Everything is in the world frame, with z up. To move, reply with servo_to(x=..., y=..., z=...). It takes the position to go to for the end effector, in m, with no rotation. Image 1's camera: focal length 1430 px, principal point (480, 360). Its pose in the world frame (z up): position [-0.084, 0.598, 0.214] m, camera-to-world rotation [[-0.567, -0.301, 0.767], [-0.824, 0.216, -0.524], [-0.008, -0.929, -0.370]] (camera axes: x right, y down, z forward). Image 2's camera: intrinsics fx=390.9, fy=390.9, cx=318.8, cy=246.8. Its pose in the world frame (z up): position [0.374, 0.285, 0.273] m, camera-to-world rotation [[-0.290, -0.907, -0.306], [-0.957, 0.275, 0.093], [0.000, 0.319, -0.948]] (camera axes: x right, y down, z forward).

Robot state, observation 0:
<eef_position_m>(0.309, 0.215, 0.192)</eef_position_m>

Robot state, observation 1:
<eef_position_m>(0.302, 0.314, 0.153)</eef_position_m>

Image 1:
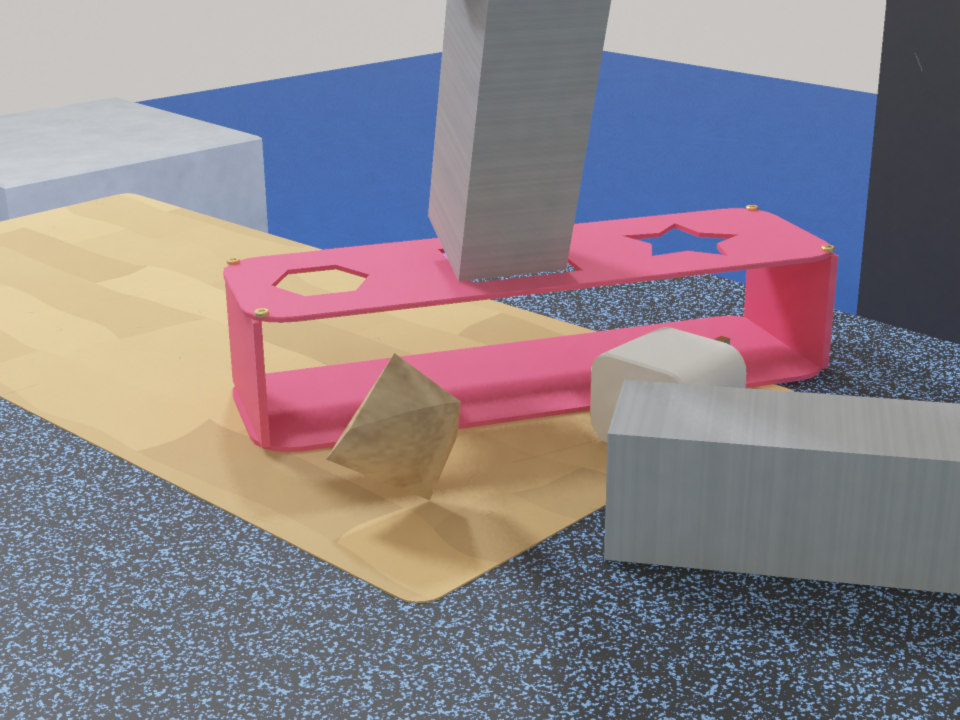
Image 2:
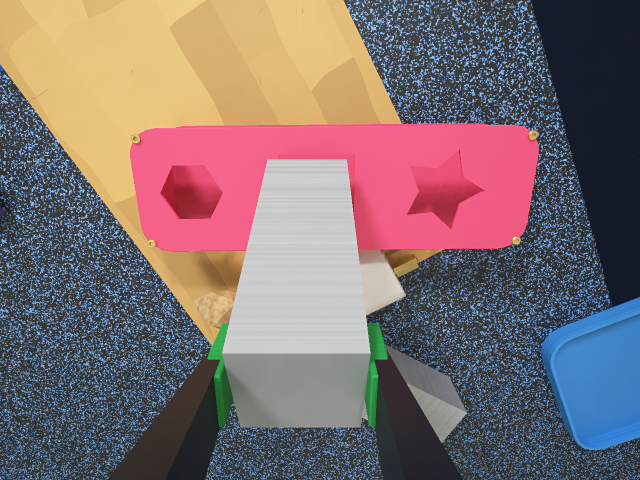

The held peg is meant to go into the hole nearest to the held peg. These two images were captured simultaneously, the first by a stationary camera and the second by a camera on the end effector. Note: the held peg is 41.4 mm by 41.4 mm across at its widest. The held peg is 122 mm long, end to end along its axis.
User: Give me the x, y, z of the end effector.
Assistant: (0.302, 0.314, 0.153)
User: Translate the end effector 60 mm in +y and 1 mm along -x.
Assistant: servo_to(x=0.301, y=0.374, z=0.153)
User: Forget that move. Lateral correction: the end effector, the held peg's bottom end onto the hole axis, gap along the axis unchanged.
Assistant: servo_to(x=0.300, y=0.309, z=0.153)
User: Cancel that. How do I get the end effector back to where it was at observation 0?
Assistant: servo_to(x=0.309, y=0.215, z=0.192)
